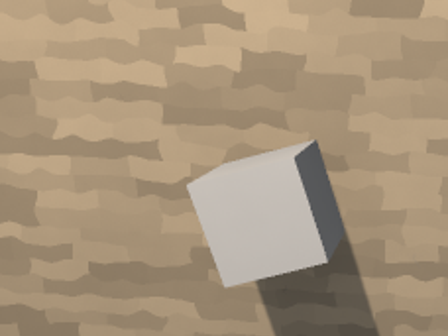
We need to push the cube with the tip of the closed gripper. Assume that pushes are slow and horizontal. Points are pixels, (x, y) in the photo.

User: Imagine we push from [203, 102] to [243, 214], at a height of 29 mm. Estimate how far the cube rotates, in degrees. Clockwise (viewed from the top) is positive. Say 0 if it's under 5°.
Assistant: -26
